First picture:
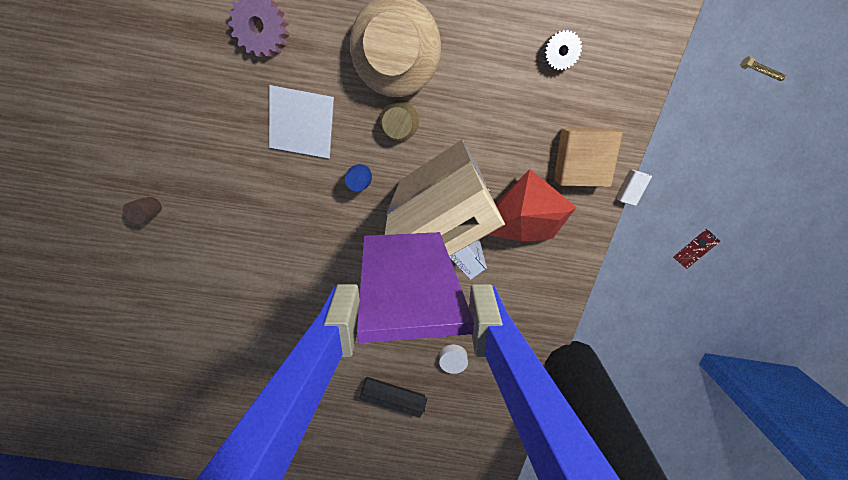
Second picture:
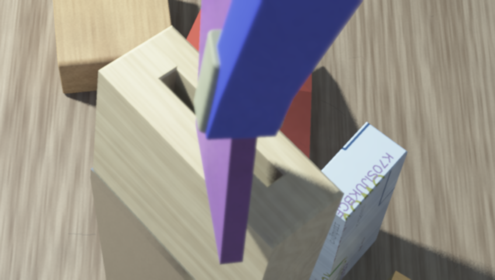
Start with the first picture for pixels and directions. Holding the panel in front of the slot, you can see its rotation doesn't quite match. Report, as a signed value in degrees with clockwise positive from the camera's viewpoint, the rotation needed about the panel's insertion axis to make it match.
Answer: -34 degrees
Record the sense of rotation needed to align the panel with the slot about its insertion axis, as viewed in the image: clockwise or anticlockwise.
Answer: anticlockwise
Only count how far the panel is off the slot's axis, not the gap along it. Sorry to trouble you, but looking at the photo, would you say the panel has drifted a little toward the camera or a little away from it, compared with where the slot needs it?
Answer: toward
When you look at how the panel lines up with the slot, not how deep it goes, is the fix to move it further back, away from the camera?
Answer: Yes
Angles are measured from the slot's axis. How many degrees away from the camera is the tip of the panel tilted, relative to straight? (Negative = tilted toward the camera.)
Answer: 3°
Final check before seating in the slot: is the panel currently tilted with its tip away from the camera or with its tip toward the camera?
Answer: It is tilted with its tip 3° away from the camera.
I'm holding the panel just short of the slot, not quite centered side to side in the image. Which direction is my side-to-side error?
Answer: Leftward.
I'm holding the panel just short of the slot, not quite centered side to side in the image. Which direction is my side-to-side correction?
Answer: Rightward.
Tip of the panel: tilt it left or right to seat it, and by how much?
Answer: Right by 5°
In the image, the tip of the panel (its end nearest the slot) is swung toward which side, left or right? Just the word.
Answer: left
